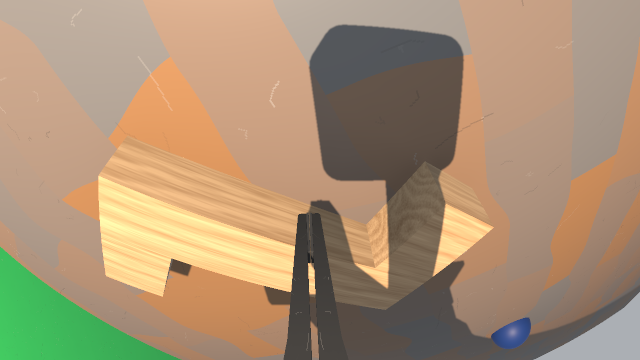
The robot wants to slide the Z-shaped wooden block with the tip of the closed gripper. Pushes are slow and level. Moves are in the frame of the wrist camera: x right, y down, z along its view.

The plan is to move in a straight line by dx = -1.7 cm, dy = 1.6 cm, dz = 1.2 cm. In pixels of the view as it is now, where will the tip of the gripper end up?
(262, 256)

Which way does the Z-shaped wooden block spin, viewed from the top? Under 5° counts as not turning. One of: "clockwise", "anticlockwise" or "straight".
straight

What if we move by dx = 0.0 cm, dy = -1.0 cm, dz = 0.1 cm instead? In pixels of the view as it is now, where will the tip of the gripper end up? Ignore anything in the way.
(309, 187)

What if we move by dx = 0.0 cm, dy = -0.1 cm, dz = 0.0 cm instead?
(309, 215)

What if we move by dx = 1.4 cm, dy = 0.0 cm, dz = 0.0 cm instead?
(354, 218)
